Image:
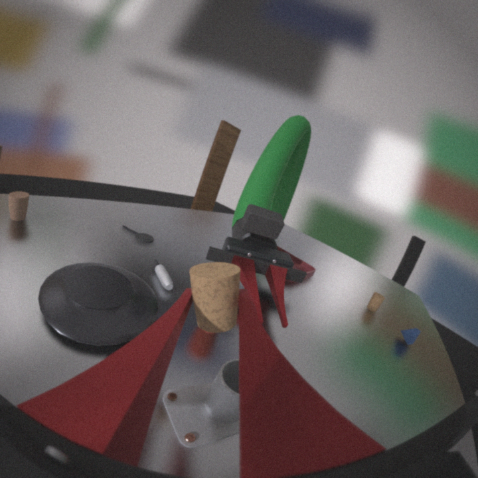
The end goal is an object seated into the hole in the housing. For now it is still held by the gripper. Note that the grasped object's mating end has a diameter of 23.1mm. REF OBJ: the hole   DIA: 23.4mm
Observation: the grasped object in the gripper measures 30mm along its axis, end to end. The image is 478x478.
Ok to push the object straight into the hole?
Not yet. Swing the object's tail end 21 degrees to the right, pivoting on its bottom. Move the object 0.026 m to the right and 0.014 m nearer to the camera. Then slide it straight in.

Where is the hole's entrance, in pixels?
(244, 377)

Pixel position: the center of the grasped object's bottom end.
(216, 321)

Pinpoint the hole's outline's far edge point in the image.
(249, 362)

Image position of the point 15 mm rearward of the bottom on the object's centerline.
(215, 296)

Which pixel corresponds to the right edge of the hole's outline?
(265, 385)

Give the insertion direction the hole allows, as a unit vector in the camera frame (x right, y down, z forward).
[-0.34, 0.90, 0.26]

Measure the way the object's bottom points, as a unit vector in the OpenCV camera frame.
[0.00, 0.98, 0.17]

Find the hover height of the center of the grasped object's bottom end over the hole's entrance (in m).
0.015

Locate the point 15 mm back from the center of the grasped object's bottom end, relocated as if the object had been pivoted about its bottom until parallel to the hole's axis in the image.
(225, 299)

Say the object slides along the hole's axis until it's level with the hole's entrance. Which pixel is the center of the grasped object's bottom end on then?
(209, 340)
